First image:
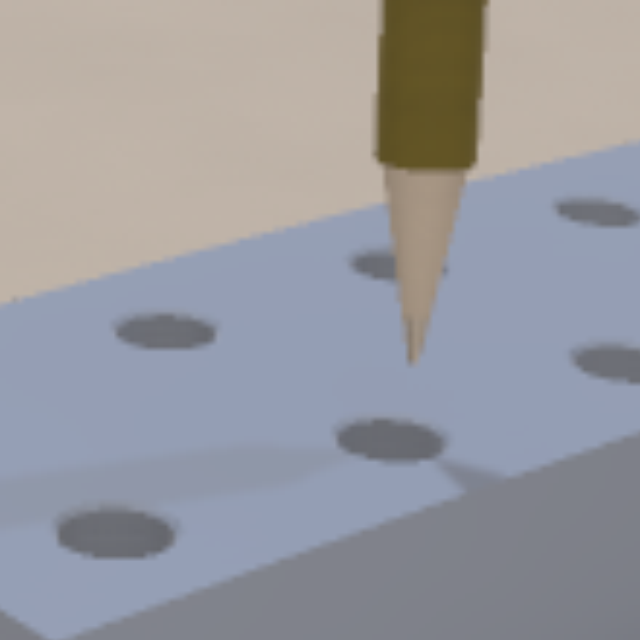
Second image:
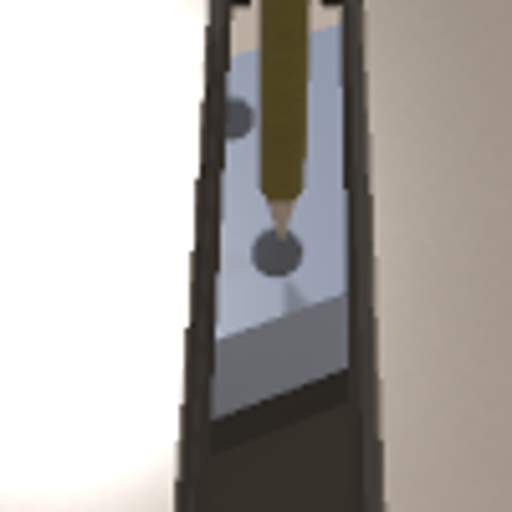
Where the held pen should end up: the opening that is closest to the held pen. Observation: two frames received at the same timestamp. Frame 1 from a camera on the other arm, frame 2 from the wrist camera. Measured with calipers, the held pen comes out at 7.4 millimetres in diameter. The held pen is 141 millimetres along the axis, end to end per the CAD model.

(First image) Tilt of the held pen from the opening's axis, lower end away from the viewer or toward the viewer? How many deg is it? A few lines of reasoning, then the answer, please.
If it were straight, the held pen would be seen about 67° from end-on
It's seen about 69° from end-on
Its rear end leans 69 - 67 = 2° away from the viewer, so its lower end points toward the viewer
So: 2° toward
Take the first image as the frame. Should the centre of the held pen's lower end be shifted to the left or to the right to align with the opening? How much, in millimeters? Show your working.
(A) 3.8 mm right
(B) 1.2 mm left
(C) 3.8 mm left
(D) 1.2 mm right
Lower end at [413, 362], opening at [391, 436]
Gap along the axis ≈ 6.7 mm
Pushed straight in, it lands at [407, 444]
Its miss has a component of 16.4 px to the right
Scale that way ≈ 13.31 px/mm
Offset = 16.4 / 13.31 = 1.2 mm
So: B
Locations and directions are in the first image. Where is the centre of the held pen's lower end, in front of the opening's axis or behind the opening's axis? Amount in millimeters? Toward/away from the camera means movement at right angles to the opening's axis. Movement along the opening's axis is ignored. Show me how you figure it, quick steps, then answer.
The first image: lower end at [413, 362], opening at [391, 436]
The second image: lower end at [280, 239], opening at [277, 251]
Let g be the gap along the axis, d the offset away from the first image's camera, and s the offset to the right in the first image
s ≈ 1.2 mm
In the first image it looks 5.6 mm out along the axis: 0.91 g + 0.41 d = 5.6
In the second image it looks 1.8 mm out along the axis: 0.48 g + 0.78 d - 0.4 s = 1.8
Solving: g = 6.7 mm, d = -1.2 mm
So: 1.2 mm in front
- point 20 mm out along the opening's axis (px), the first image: [408, 186]
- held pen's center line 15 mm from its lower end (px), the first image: [424, 169]
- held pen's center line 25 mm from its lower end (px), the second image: [282, 146]
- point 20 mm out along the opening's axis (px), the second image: [277, 184]
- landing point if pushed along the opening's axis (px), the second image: [280, 261]
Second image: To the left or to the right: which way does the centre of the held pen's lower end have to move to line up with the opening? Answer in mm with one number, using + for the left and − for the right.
0.6
